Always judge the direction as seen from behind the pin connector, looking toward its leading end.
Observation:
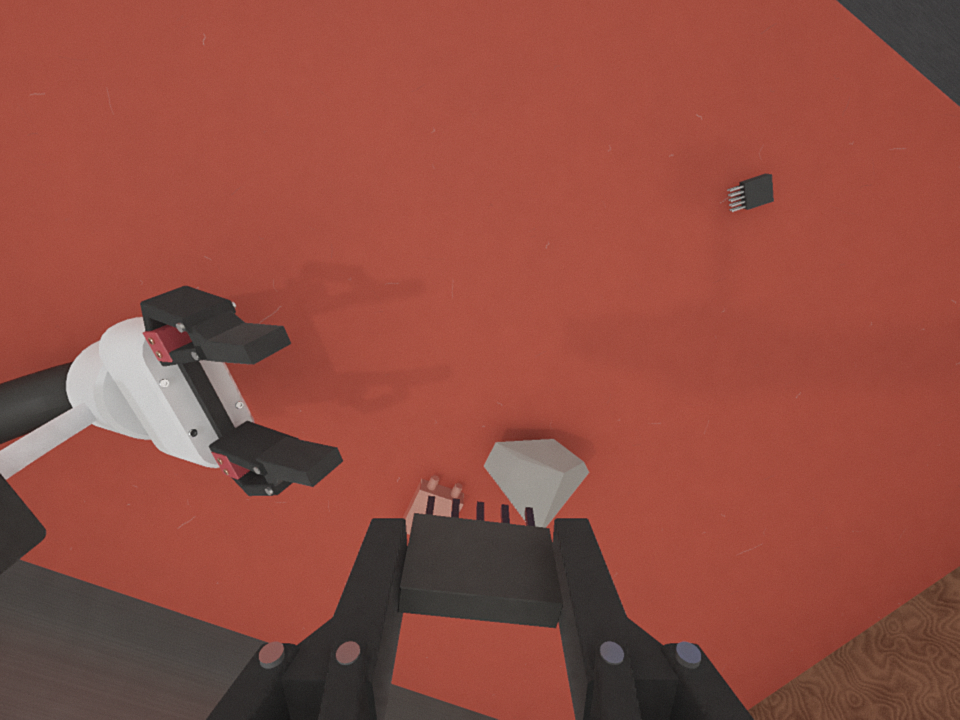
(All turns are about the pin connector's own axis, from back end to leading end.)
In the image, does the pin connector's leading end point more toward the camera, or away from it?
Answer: away
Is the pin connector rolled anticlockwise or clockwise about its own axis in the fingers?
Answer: clockwise
